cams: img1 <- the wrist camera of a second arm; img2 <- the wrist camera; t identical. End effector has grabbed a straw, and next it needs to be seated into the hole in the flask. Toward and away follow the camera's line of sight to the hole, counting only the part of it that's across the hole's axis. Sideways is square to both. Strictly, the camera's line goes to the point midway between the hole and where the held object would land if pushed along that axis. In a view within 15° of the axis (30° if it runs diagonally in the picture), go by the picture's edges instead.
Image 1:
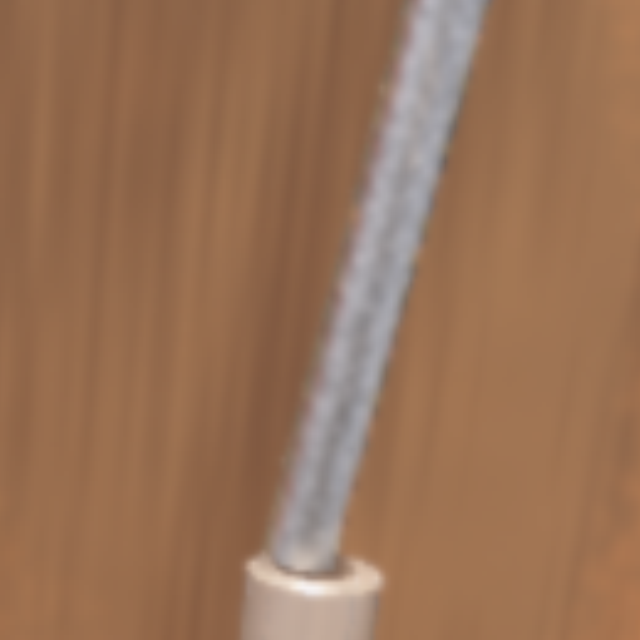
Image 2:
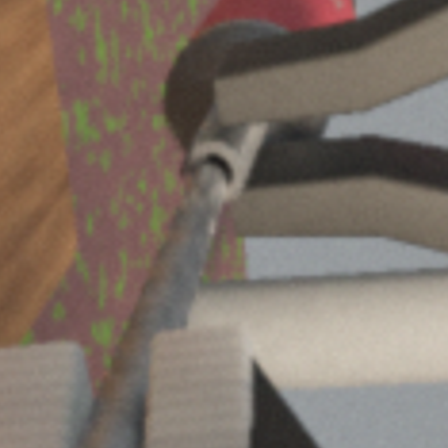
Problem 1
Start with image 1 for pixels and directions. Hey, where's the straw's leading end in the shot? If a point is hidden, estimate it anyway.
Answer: [298, 556]
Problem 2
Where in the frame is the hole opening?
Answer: [315, 567]
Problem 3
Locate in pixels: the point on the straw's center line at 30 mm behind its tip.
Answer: [419, 104]
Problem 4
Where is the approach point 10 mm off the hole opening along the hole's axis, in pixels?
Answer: [333, 422]
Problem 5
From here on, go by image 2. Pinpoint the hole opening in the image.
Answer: [212, 173]
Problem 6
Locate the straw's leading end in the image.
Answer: [208, 183]
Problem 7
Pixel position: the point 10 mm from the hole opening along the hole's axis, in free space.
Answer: [201, 195]
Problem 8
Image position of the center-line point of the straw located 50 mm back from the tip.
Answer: [180, 259]
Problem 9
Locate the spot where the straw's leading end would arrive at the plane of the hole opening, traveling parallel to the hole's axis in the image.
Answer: [208, 182]
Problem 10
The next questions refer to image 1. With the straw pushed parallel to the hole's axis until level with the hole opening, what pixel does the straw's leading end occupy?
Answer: [297, 563]
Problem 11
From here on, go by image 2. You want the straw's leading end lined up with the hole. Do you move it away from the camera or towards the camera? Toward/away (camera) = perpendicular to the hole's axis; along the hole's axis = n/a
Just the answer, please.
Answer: Towards
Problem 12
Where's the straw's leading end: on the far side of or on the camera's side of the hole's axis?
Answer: Far side
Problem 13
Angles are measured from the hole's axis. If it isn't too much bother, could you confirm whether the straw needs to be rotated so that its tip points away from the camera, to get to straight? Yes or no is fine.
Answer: No
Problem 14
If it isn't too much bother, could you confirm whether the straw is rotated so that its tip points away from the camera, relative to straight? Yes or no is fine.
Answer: Yes
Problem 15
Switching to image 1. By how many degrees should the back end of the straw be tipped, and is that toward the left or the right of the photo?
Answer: 7.7°, toward the left.
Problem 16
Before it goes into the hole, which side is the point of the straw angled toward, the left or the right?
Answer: It's angled toward the left.
